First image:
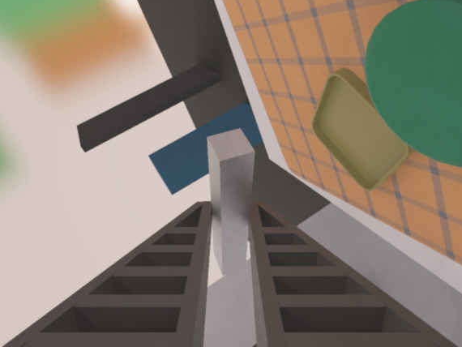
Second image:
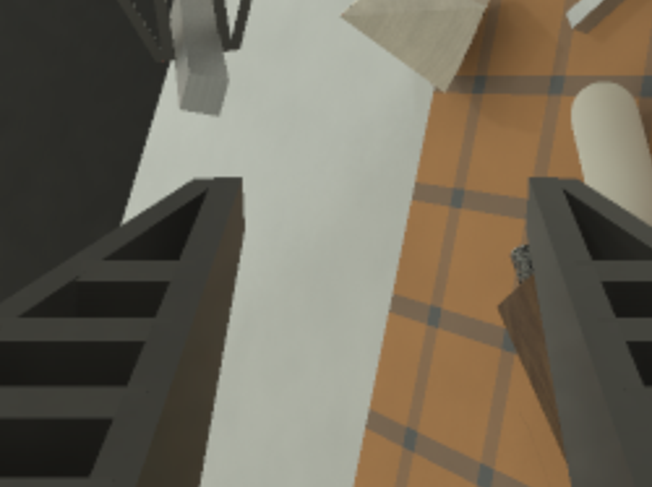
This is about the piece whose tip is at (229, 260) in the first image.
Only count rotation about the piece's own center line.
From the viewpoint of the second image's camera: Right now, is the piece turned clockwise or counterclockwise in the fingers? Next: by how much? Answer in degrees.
clockwise, 22°
